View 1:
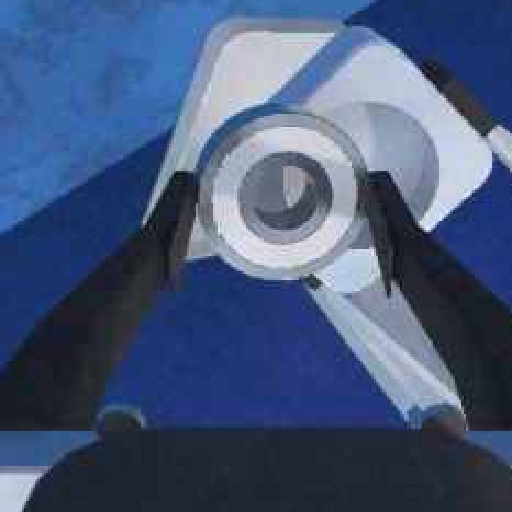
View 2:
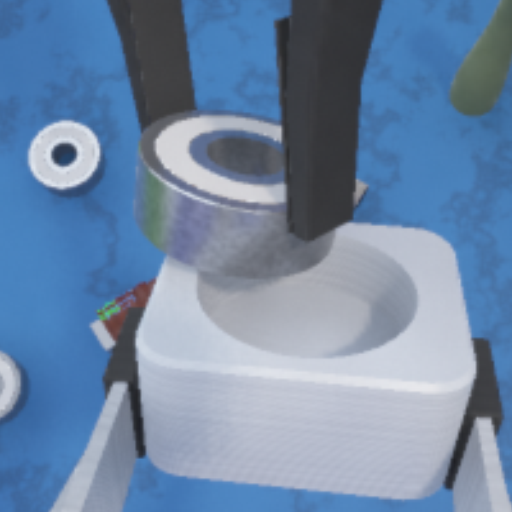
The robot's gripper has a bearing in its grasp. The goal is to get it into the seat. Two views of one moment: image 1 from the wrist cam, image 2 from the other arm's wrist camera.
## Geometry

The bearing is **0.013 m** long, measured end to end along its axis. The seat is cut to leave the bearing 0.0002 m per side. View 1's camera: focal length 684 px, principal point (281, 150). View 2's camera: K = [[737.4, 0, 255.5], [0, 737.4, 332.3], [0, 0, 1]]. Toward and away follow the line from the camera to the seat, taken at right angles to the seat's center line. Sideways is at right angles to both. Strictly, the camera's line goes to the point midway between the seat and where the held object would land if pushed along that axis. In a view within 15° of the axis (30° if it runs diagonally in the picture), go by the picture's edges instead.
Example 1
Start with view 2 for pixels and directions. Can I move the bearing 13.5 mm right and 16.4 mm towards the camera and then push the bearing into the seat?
Not yet. Tilt the bearing's back end 8 degrees left, pivoting on its leading end. Then make that move, and push it straight in.
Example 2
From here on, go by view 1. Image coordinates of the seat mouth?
(362, 178)
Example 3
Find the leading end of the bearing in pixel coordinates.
(275, 183)
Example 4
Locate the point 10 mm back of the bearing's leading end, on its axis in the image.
(283, 194)
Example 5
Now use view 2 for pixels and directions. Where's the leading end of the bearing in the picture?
(235, 218)
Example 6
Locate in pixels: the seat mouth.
(306, 286)
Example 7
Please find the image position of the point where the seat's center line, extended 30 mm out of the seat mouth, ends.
(321, 120)
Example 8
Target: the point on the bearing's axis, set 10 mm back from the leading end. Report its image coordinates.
(243, 171)
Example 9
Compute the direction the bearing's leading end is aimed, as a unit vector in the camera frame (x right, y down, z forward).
[-0.17, 0.76, 0.63]
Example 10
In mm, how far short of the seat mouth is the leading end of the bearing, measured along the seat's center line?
3.4 mm
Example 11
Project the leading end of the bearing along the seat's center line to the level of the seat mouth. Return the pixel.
(235, 234)
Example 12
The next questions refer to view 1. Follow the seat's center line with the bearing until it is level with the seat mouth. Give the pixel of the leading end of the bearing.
(274, 178)
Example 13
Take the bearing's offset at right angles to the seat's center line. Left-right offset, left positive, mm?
19.6 mm
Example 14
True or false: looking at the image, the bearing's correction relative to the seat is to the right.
True
